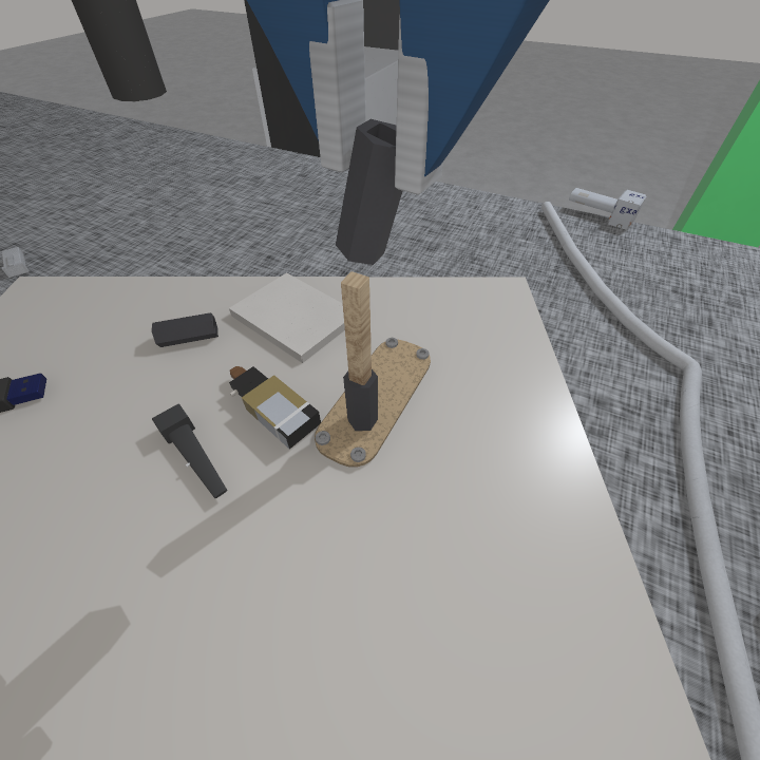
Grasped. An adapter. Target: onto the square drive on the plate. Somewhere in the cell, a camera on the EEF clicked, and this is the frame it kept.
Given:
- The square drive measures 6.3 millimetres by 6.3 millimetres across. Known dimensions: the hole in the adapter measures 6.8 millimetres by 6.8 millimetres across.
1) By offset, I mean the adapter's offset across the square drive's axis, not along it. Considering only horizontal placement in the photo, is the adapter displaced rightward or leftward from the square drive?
It's displaced rightward.
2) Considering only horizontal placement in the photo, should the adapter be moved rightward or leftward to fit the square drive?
It should be moved leftward.
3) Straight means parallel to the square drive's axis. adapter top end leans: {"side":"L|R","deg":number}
{"side":"R","deg":13}
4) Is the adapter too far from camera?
No
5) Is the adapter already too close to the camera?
Yes
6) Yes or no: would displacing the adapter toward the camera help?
No
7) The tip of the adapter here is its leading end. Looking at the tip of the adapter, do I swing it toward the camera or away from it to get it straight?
Toward
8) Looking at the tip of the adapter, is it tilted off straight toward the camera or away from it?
Away
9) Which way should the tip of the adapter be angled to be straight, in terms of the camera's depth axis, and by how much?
Toward the camera, 4°
